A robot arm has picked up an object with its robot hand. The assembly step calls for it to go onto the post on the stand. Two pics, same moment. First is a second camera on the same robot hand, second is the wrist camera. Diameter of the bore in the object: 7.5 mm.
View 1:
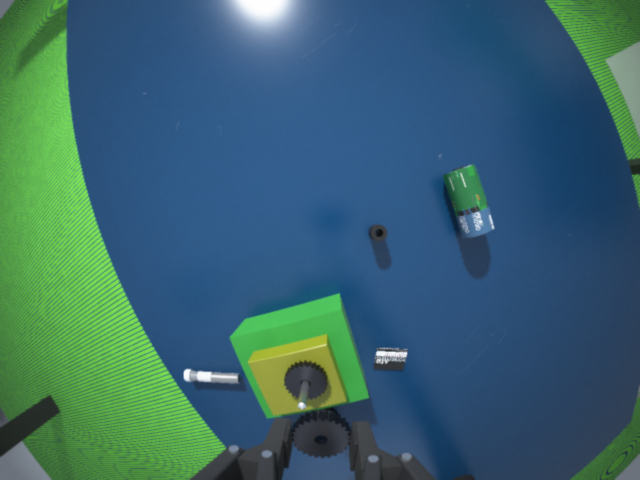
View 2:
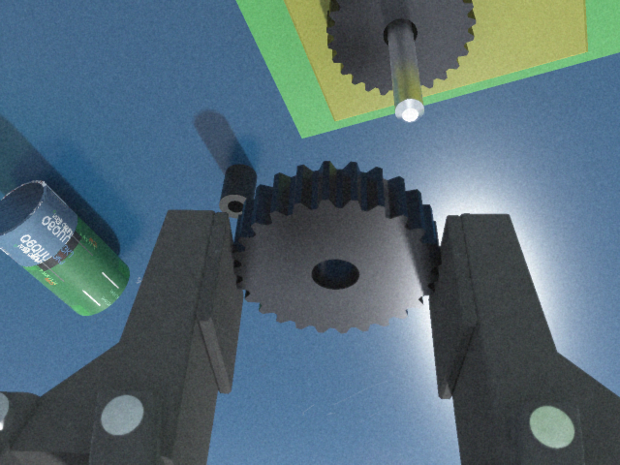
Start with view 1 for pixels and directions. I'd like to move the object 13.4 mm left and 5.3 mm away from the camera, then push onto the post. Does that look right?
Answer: Yes. It's already straight, so go ahead.
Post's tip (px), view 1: (301, 407)
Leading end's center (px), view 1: (321, 430)
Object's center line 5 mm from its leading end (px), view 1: (321, 436)
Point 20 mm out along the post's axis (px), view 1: (298, 426)
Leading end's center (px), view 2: (335, 236)
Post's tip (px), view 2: (410, 115)
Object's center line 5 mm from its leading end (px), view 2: (335, 259)
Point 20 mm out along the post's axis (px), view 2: (419, 187)
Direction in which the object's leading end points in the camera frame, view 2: [0.04, -0.73, 0.69]
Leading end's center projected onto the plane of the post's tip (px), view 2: (337, 133)
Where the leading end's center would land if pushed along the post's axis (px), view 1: (323, 403)
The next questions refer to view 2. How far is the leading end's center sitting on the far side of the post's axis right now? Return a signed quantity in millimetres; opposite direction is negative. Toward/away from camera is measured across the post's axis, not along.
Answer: 3.2
